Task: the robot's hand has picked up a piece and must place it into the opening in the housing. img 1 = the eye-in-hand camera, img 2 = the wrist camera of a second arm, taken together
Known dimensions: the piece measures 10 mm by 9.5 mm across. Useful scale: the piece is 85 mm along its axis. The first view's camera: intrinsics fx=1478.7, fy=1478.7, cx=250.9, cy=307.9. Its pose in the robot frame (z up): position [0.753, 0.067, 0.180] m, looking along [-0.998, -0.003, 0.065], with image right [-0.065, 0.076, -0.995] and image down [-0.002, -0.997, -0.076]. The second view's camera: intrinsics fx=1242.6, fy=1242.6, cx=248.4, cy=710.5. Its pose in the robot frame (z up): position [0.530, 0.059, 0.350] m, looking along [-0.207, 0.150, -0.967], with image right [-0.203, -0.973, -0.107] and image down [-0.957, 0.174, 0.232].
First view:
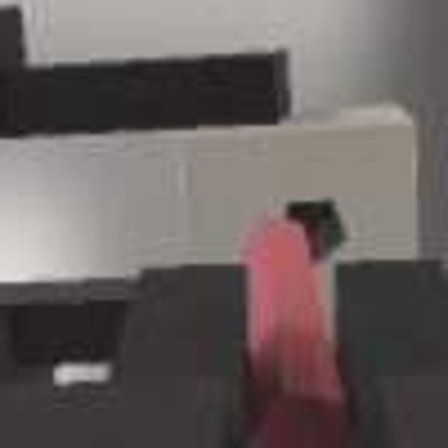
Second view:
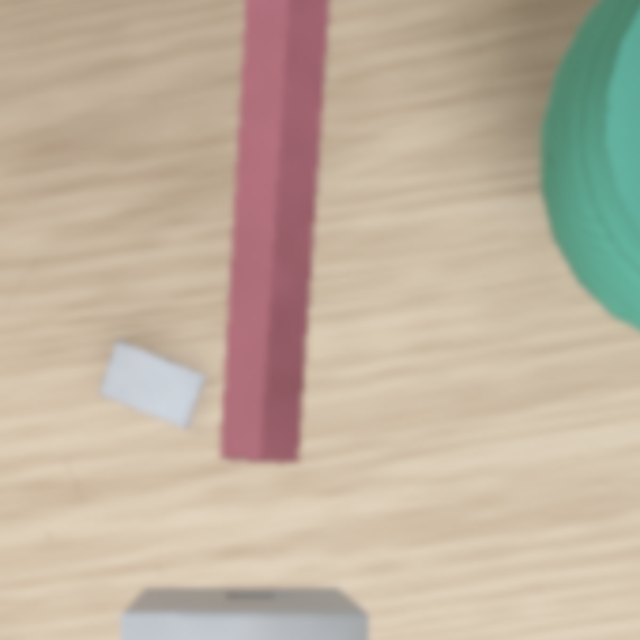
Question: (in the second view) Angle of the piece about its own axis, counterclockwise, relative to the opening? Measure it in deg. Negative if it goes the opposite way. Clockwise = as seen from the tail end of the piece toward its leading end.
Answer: -17

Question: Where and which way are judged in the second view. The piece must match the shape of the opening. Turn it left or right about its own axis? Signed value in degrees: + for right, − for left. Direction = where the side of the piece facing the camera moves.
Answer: 17

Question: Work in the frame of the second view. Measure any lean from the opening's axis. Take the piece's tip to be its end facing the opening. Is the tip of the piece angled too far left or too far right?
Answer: Too far left

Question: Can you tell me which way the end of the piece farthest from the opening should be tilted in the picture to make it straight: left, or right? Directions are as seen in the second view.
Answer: Left

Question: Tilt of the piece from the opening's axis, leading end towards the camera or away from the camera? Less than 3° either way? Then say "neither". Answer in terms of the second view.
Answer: neither

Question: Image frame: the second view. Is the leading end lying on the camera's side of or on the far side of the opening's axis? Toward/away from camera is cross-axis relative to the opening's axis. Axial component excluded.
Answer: Camera's side

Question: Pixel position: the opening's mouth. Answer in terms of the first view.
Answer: (312, 231)

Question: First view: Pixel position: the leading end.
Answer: (275, 245)

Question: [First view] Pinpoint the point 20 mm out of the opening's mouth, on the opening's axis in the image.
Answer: (315, 251)

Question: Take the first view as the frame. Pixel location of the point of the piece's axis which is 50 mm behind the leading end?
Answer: (288, 336)

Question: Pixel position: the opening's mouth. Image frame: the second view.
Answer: (262, 595)

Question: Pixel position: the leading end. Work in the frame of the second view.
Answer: (258, 460)

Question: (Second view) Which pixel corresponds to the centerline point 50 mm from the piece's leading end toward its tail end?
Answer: (285, 38)

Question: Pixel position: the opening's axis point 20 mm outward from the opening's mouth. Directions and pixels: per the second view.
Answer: (263, 441)

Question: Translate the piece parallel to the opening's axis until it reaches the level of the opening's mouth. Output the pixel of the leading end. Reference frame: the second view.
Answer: (258, 599)

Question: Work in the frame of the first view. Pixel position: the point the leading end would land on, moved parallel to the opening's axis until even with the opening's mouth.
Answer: (275, 229)

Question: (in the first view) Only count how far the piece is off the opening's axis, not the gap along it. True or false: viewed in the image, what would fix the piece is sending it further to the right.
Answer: True

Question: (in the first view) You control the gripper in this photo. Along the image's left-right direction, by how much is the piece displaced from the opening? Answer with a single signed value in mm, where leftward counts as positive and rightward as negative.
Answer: +6 mm

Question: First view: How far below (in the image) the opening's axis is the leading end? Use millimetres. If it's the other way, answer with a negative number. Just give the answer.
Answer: 0
